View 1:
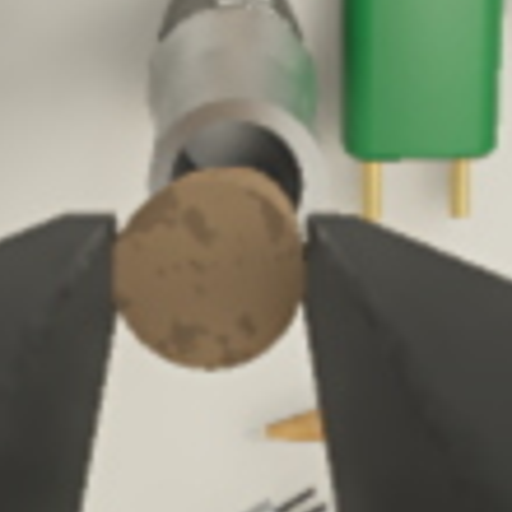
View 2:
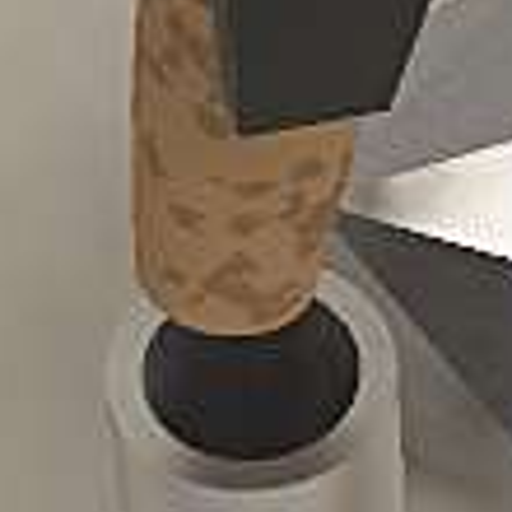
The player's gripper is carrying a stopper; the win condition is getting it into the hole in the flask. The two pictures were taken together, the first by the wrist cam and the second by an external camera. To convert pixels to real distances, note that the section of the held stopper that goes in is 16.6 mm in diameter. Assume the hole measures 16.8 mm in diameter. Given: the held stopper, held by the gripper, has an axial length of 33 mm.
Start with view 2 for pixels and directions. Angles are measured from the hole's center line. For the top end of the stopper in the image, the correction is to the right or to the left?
left
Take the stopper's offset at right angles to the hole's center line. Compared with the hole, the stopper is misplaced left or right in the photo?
Left
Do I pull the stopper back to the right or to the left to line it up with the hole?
right
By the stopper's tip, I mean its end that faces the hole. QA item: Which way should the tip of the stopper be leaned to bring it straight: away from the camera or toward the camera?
The tip should be leaned 7° away from the camera.
